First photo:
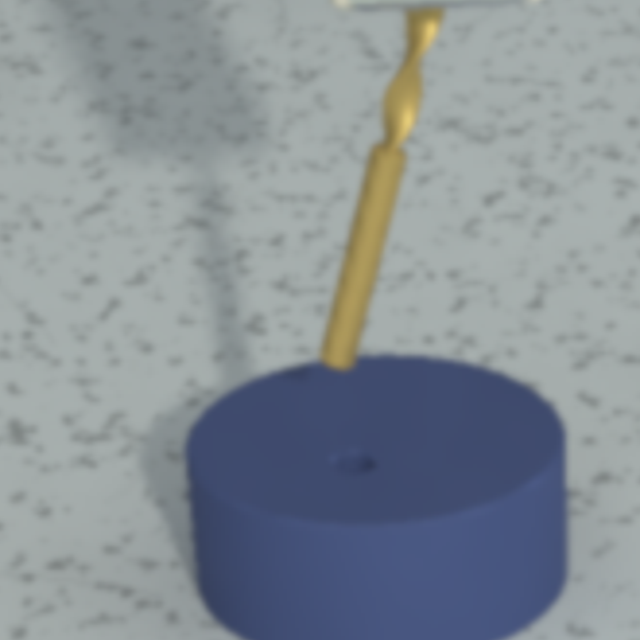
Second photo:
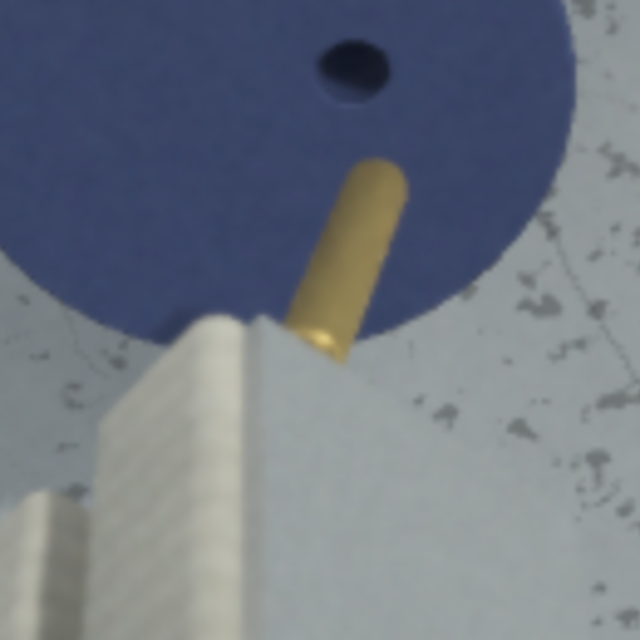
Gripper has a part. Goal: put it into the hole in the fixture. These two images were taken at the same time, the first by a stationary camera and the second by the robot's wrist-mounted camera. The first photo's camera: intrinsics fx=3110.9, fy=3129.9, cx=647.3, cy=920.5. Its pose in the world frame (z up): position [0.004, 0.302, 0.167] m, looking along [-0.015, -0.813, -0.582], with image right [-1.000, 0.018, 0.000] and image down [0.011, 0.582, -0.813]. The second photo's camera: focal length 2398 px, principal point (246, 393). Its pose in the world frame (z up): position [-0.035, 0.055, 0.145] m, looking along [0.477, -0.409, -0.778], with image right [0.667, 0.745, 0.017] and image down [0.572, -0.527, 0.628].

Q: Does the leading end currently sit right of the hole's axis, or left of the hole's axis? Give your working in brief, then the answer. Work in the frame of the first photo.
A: Leading end at (336, 362), hole at (353, 462)
Gap along the axis ≈ 11.3 mm
Pushed straight in, it lands at (342, 463)
Its miss has a component of 10.7 px left
Scale that way ≈ 9.61 px/mm
Offset = 10.7 / 9.61 = 1.1 mm
Answer: left

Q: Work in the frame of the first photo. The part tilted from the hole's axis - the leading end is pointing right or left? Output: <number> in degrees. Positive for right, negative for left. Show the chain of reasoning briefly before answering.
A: Leading end at (336, 362)
30 mm back along its center line: (406, 83)
If it were straight, that would be at (317, 76)
The difference has a component of 88.0 px right
At about 10.34 px/mm, that's 88.0 / 10.34 = 8.5 mm
Its back end leans asin(8.5 / 30) = 16° that way, so its leading end points left
Answer: -16
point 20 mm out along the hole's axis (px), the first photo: (342, 283)
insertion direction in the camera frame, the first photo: [0.00, 0.81, 0.58]
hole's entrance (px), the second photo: (353, 74)
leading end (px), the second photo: (376, 185)
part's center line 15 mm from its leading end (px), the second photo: (333, 294)
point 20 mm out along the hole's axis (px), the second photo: (371, 261)
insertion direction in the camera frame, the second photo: [-0.02, -0.63, 0.78]
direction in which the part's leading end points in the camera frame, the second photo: [0.20, -0.46, 0.86]
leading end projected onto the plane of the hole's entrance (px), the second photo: (366, 84)

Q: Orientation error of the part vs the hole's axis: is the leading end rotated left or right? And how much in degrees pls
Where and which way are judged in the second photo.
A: right, 11°

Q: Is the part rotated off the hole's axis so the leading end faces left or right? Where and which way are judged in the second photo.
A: right
